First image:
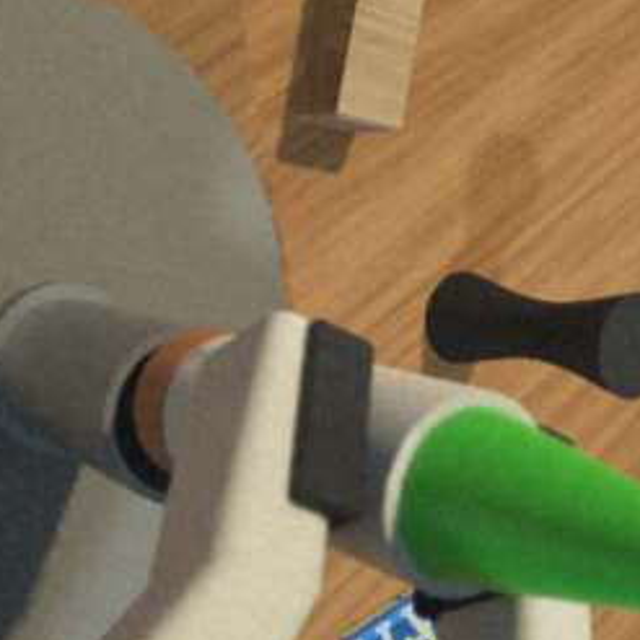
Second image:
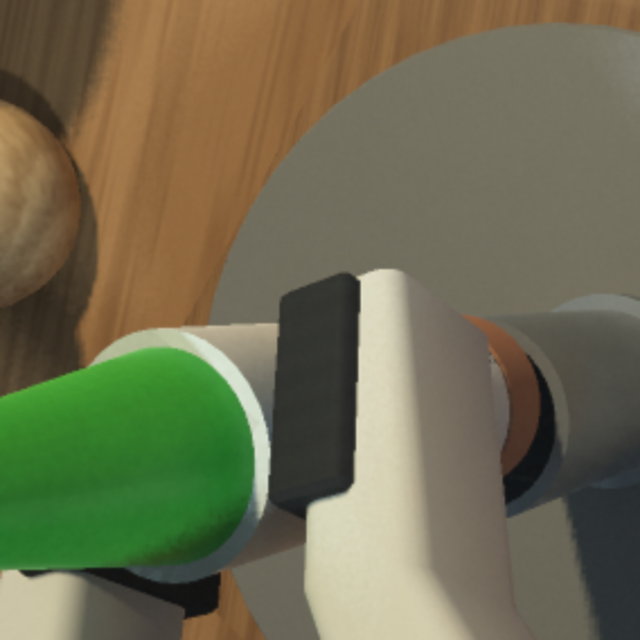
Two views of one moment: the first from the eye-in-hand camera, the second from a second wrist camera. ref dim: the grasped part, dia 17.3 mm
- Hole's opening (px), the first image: [186, 417]
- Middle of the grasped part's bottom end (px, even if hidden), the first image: [198, 402]
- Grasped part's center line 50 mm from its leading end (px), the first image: [482, 499]
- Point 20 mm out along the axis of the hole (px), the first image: [273, 450]
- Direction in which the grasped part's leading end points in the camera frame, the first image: [-0.70, -0.16, 0.70]
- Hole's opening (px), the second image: [471, 420]
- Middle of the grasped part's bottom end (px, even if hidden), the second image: [463, 400]
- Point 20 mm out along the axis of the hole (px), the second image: [376, 440]
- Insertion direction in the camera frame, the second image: [0.43, -0.05, 0.90]
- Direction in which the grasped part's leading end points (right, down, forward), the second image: [0.43, -0.05, 0.90]
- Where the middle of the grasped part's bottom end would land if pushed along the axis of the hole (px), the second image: [467, 399]
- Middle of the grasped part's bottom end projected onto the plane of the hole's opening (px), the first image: [194, 401]
